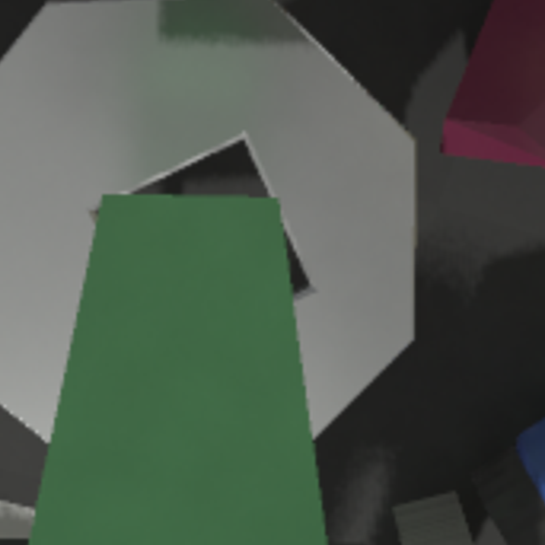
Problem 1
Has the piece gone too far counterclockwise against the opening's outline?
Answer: No
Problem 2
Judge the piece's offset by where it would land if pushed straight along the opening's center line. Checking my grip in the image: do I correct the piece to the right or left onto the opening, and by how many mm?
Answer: Right, 2 mm
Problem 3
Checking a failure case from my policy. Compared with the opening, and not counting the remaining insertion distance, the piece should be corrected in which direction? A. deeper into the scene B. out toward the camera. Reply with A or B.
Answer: A
